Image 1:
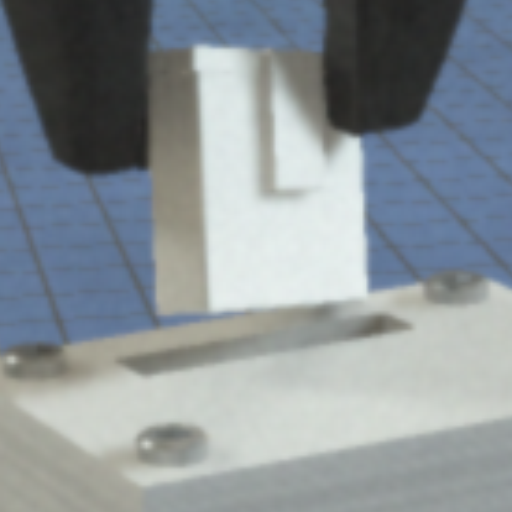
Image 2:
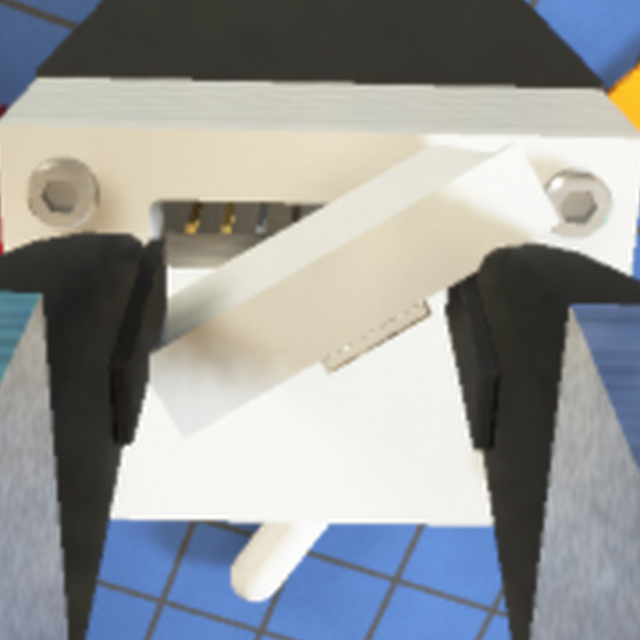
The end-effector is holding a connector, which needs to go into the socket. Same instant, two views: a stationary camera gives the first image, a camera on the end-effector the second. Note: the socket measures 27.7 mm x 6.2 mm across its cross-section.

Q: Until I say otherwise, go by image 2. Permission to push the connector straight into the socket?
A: Not yet. Tilt the connector's rear end 6° left and 14° away from the camera, pivoting on its leading end. Roll it 30° clockwise, as seen from its rear end. Then slide it straight in.
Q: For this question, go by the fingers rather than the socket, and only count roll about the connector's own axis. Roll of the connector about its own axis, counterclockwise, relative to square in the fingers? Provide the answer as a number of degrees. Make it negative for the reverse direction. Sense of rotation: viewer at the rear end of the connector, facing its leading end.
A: 31
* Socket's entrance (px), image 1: [266, 343]
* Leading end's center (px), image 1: [265, 307]
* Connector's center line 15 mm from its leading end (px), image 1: [258, 139]
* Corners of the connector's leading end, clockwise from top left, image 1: [154, 315], [317, 302], [369, 301], [208, 313]
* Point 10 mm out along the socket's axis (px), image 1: [263, 235]
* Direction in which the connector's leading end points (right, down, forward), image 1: [0.04, 1.00, 0.00]
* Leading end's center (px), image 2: [312, 250]
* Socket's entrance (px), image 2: [312, 237]
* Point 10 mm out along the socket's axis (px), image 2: [312, 280]
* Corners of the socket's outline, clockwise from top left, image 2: [149, 199], [477, 206], [472, 273], [151, 267]
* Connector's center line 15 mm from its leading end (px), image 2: [336, 275]
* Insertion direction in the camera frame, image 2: [0.00, -0.36, 0.93]
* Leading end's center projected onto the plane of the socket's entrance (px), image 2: [313, 237]
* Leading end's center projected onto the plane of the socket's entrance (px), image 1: [266, 343]
